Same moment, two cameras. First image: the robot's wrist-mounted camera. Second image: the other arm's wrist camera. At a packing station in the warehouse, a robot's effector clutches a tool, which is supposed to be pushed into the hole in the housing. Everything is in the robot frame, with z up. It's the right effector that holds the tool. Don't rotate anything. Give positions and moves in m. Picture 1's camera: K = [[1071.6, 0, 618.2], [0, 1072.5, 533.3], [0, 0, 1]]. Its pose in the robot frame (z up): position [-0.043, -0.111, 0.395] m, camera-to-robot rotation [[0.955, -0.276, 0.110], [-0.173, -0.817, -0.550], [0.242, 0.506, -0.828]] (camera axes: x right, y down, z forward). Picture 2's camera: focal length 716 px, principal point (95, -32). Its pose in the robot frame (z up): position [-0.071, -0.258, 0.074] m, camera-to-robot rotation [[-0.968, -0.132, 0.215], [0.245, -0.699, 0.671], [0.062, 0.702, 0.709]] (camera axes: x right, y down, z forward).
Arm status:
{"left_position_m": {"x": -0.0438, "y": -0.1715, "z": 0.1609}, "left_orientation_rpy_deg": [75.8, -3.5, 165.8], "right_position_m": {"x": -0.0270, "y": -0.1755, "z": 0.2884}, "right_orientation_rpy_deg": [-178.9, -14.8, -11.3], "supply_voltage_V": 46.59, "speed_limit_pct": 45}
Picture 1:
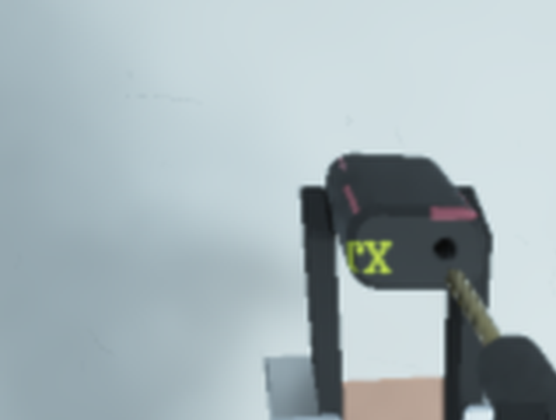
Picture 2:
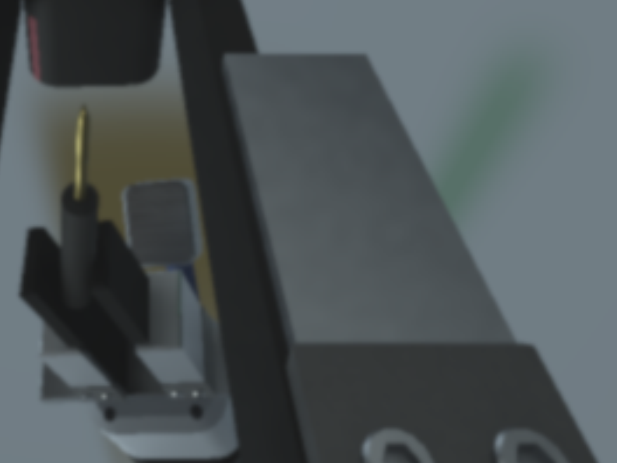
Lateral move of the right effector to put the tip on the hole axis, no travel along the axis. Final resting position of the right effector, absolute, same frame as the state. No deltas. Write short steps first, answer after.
Now at {"x": -0.0270, "y": -0.1755, "z": 0.2884}
Move by {"x": 0.0021, "y": -0.0032, "z": -0.0002}
x: -0.0270 + 0.0021 = -0.0249
y: -0.1755 - 0.0032 = -0.1787
z: 0.2884 - 0.0002 = 0.2882
Answer: {"x": -0.0249, "y": -0.1787, "z": 0.2882}
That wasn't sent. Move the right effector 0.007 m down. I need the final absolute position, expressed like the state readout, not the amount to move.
{"x": -0.0270, "y": -0.1755, "z": 0.2814}
